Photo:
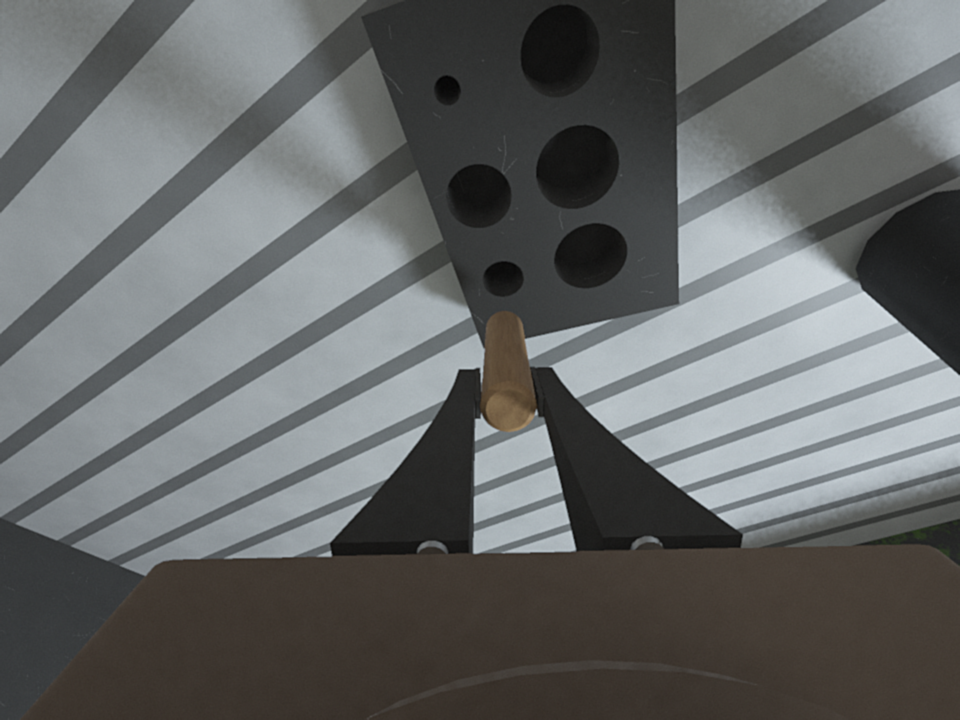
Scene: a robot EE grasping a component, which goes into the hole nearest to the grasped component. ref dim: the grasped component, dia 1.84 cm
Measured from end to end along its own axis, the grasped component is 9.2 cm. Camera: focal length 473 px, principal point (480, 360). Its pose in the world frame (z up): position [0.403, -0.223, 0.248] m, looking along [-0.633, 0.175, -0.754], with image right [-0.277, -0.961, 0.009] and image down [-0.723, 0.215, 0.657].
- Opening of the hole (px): (503, 279)
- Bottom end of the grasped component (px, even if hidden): (504, 327)
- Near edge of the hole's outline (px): (501, 261)
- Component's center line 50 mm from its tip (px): (506, 363)
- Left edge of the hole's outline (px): (482, 281)
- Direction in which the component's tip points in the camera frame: [0.03, -0.35, 0.94]
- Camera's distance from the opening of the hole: 24.9 cm
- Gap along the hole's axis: 21.8 mm
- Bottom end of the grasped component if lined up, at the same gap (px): (505, 303)
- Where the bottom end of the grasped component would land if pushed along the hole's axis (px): (502, 303)

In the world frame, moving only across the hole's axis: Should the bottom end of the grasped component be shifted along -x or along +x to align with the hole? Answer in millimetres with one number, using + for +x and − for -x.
+14.3

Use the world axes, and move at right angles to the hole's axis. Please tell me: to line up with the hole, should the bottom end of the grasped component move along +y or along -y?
-y

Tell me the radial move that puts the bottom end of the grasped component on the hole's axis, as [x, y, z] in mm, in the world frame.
[14.3, -4.0, 0.0]

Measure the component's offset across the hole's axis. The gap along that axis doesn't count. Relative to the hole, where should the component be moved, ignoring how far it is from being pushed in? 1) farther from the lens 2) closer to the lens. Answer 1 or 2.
2

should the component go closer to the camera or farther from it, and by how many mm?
closer to the camera, 14.7 mm

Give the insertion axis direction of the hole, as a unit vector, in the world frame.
[0.00, 0.00, -1.00]

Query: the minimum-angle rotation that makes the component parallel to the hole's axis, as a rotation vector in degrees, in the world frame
[-3, -20, 0]

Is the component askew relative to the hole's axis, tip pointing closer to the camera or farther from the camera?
Farther

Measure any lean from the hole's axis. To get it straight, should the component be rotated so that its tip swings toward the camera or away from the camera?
Toward the camera

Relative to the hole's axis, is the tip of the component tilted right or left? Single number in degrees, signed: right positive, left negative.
0
